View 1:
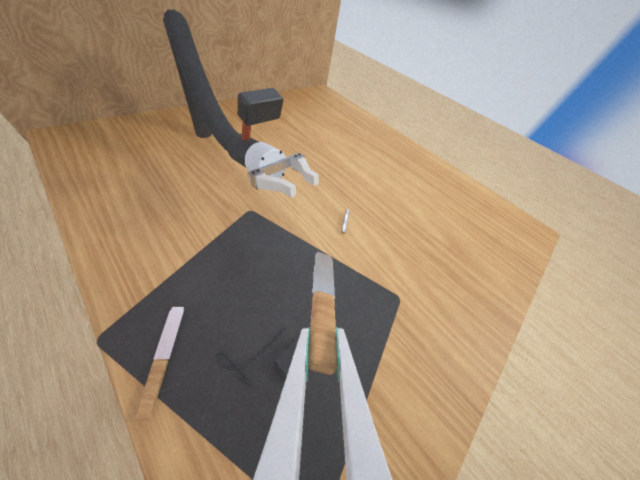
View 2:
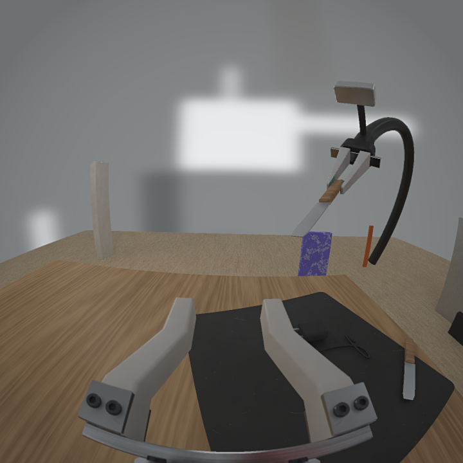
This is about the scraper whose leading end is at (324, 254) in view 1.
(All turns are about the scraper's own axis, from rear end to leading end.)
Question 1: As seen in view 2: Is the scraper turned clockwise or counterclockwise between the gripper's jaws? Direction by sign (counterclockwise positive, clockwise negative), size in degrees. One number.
20

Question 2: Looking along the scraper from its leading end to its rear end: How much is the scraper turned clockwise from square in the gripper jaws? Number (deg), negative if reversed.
-20
